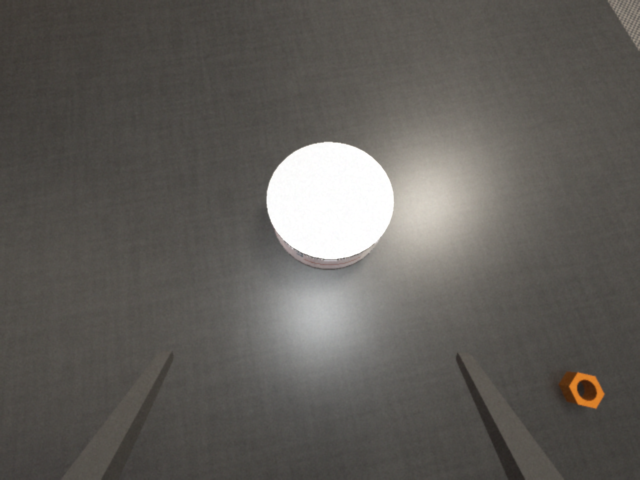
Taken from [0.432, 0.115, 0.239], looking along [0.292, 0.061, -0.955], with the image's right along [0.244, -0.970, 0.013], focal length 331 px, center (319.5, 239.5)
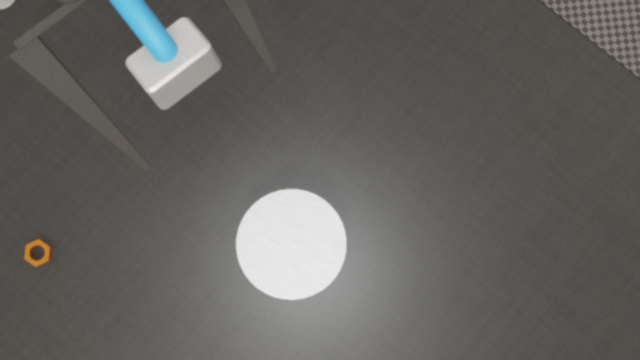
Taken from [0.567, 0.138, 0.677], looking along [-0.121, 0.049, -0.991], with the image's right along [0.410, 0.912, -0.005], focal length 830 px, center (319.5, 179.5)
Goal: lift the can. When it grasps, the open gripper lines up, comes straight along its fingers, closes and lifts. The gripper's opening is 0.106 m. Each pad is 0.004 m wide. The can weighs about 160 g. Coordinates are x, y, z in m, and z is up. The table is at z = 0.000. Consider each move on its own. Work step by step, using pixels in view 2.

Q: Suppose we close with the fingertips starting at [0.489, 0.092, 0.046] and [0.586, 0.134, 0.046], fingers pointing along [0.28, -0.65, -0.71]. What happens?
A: Open fingertips: [227, 218] and [330, 313]
Their height above the table: 0.046 m
Way in: clear.
Between the pads: nothing. They close 0.014 m to the side of it.
Answer: The fingers miss it, and close on air.

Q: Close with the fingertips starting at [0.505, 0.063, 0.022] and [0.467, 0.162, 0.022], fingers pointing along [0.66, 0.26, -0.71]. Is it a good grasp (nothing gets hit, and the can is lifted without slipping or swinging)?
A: Open fingertips: [205, 255] and [300, 160]
Their height above the table: 0.022 m
Way in: clear.
The fingers overlap it by 0.001 m from their tips.
They only catch its edge, so the first finger pushes it aside.
Answer: No

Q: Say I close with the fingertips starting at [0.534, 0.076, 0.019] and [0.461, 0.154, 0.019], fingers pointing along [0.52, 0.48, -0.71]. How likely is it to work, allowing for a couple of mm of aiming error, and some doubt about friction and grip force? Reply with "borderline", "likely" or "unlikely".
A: Open fingertips: [235, 282] and [288, 159]
Their height above the table: 0.019 m
Way in: clear.
The fingers overlap it by 0.020 m from their tips.
They meet a corner or a slope.
That's too steep for friction to hold.
Answer: unlikely
